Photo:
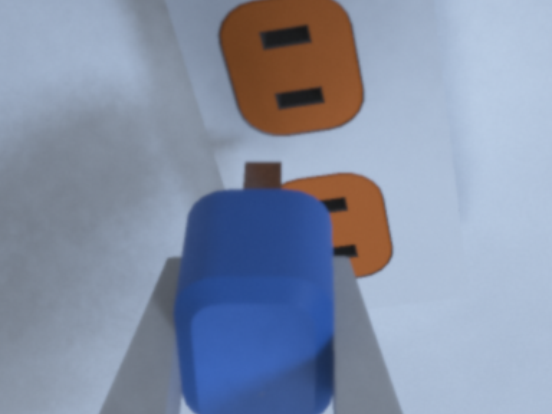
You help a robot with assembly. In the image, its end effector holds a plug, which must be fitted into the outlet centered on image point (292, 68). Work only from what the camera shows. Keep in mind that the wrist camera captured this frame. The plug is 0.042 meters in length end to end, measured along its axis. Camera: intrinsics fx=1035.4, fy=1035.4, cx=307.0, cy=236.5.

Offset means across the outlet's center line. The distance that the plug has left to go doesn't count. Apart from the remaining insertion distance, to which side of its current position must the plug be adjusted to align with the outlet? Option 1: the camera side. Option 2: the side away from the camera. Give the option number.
1
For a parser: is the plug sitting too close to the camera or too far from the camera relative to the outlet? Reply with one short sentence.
It is too far from the camera.
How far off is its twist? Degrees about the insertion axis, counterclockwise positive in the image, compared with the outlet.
-11
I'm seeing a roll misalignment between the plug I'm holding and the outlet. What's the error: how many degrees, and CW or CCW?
11° CW
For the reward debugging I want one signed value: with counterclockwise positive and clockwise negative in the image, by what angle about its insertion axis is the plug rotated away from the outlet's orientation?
-11°
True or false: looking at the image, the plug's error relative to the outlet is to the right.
False
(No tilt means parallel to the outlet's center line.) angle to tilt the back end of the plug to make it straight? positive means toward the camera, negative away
-4°
